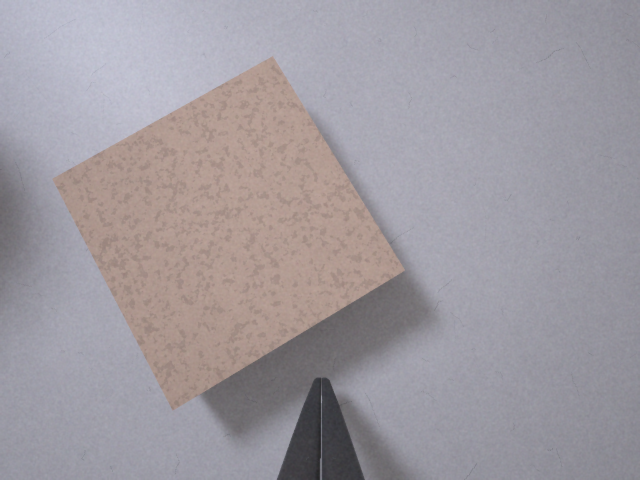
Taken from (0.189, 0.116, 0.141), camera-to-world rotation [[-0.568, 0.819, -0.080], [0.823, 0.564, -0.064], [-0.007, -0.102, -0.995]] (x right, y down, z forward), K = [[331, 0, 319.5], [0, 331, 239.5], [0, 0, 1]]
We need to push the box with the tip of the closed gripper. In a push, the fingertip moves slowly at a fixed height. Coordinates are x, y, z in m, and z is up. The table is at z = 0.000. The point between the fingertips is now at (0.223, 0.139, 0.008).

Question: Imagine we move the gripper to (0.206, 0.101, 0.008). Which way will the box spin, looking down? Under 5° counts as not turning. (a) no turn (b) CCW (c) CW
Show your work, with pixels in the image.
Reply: The push goes from (321, 381) to (268, 289).
In the image, it goes mostly up.
The center of mass is at (233, 227).
The push's line passes through the center of mass.
Pushing up, through the center of mass, slides it with almost no turn.
Answer: a
